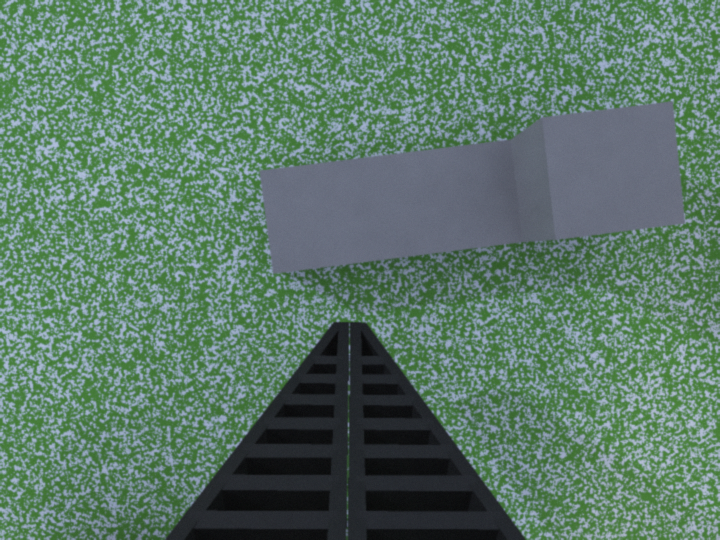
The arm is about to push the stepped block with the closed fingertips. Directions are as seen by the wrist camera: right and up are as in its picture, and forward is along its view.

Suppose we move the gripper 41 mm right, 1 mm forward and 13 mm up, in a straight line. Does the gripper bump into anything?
No.

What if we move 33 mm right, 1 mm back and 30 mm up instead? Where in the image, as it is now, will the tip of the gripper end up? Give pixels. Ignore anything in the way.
(458, 238)

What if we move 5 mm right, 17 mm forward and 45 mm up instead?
(365, 197)
